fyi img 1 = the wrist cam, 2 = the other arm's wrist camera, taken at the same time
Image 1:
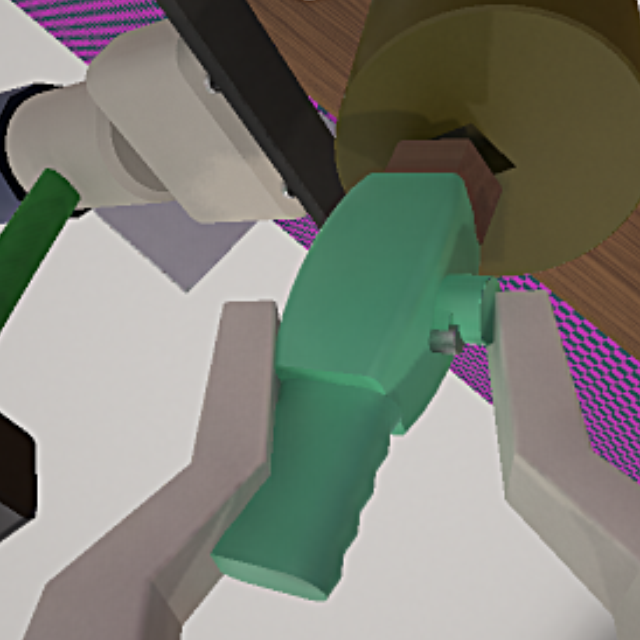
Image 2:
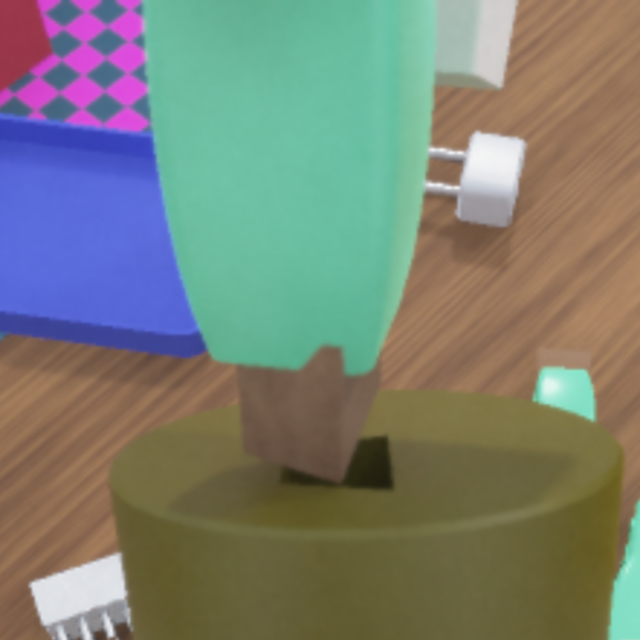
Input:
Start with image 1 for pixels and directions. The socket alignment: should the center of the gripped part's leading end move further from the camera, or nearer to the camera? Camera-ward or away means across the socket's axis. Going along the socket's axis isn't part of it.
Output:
further
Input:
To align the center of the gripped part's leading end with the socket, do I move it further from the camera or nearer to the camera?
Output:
further
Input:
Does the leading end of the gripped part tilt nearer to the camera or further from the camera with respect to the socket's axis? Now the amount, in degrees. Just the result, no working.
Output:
nearer, 9.8 deg
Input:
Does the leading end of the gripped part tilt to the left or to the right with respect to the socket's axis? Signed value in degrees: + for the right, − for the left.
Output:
11.7
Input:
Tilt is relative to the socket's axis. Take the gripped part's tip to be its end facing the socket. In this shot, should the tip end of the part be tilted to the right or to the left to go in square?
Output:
It should be tilted to the left.
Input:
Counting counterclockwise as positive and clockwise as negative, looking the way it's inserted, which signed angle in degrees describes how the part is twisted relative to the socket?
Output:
-12.0°
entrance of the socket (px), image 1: (449, 162)
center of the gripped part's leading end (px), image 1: (442, 163)
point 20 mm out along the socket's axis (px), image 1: (441, 233)
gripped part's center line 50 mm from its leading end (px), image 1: (341, 397)
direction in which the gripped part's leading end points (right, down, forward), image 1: [0.35, -0.80, 0.49]
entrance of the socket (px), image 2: (337, 462)
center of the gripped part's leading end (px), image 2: (311, 429)
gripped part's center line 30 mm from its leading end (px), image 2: (301, 109)
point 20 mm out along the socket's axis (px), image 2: (327, 259)
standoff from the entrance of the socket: 4 mm
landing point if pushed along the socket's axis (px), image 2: (313, 463)
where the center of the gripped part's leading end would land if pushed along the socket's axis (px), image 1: (443, 151)
